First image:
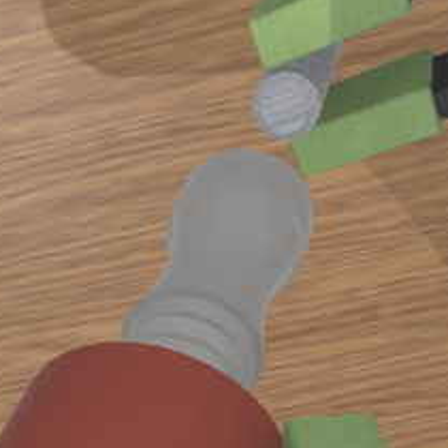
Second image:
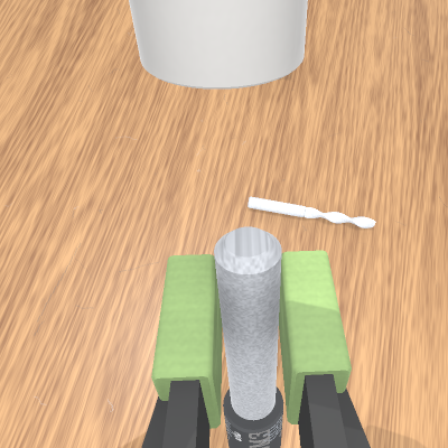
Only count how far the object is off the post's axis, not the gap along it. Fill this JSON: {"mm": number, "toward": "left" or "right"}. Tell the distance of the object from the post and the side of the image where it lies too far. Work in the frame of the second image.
{"mm": 2.0, "toward": "left"}
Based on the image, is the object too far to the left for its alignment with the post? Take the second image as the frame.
Yes
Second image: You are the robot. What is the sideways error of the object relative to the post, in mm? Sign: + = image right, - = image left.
-2.0 mm
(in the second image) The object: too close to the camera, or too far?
Too far
